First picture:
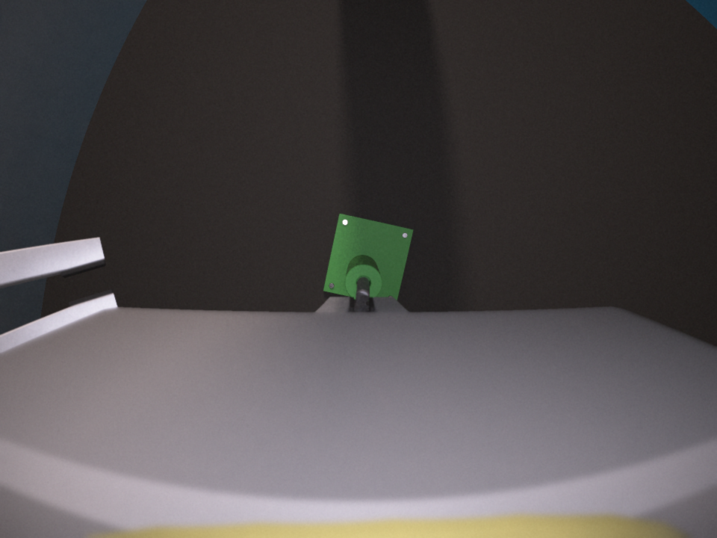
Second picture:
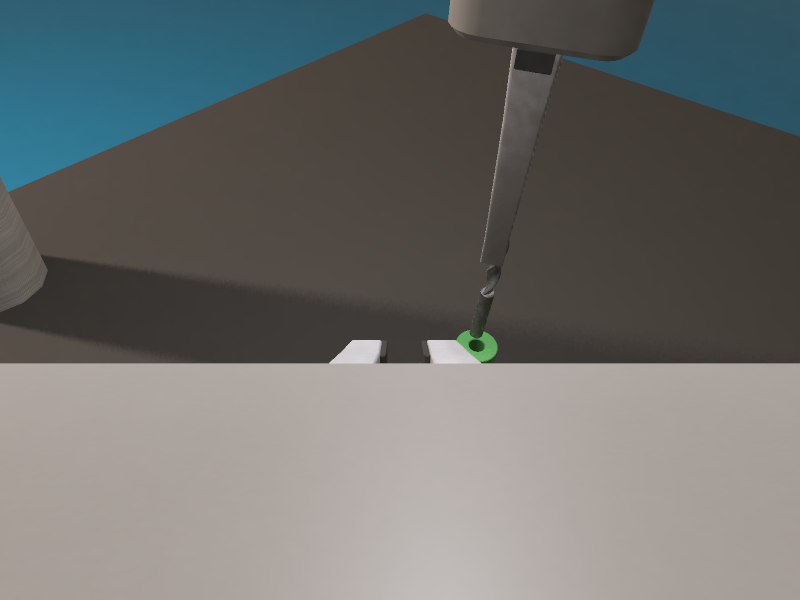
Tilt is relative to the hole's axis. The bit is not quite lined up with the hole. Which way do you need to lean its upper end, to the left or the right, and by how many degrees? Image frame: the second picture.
To the left, 3°
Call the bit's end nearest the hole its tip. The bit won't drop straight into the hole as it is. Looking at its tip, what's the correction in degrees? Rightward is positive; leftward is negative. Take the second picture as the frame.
+3°
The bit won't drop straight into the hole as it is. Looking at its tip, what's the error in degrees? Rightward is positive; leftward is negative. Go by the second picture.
-3°
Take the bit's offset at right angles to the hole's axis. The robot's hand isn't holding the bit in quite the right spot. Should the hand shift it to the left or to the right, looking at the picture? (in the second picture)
It should shift it to the right.
